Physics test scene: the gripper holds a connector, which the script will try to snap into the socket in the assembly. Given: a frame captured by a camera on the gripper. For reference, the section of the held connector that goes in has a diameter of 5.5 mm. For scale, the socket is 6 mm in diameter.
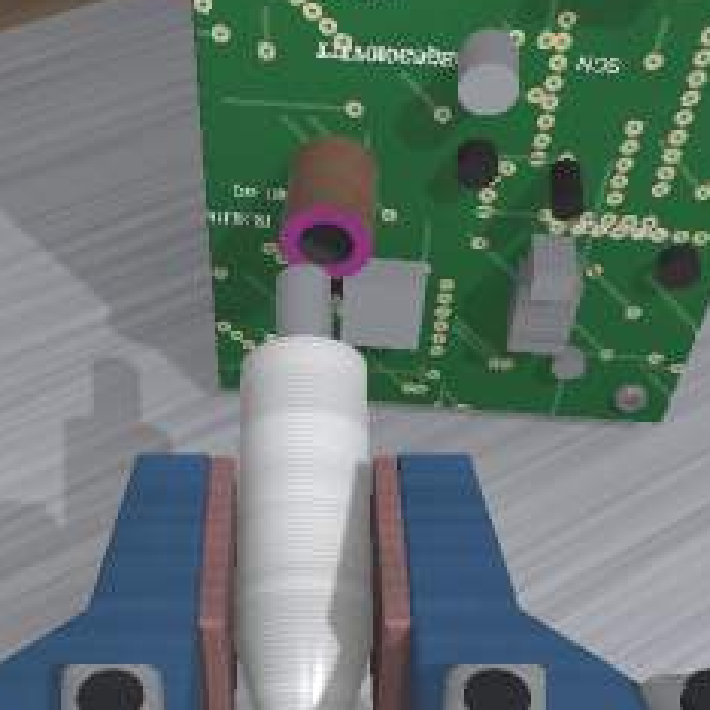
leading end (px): [303, 274]
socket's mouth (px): [326, 244]
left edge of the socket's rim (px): [298, 240]
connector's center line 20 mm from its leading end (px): [303, 452]
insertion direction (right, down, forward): [0.09, -0.81, 0.58]

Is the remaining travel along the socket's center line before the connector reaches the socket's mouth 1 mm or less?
no
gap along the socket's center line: 7 mm
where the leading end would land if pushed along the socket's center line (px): [310, 225]

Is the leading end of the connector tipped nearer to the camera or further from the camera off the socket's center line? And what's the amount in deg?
12° nearer

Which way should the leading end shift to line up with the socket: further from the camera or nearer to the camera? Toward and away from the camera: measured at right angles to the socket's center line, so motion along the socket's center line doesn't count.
further

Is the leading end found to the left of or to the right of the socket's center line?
left

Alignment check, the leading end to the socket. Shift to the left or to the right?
right

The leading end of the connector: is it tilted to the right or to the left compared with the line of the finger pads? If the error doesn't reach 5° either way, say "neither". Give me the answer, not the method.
neither

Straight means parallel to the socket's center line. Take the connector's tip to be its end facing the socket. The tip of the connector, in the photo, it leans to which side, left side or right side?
left
